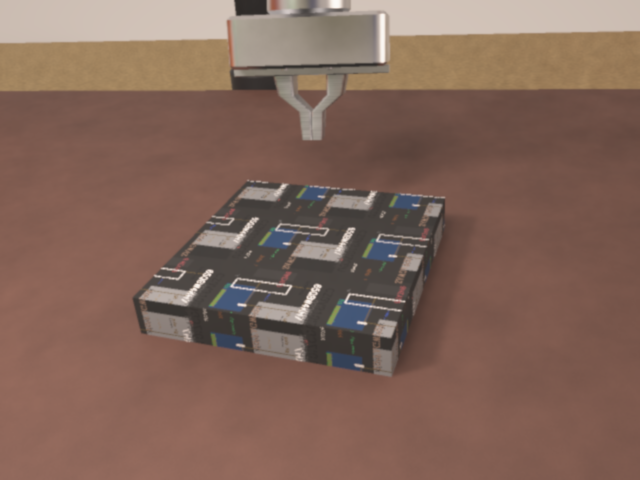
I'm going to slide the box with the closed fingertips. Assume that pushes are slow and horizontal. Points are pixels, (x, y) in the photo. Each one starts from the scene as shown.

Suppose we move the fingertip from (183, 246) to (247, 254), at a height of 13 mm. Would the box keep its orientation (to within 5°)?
Yes

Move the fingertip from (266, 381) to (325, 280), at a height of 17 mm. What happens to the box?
It slides, and turns counterclockwise by about 15° (seen from above).

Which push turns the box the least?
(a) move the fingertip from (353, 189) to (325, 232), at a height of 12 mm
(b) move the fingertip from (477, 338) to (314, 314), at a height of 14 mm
(a)
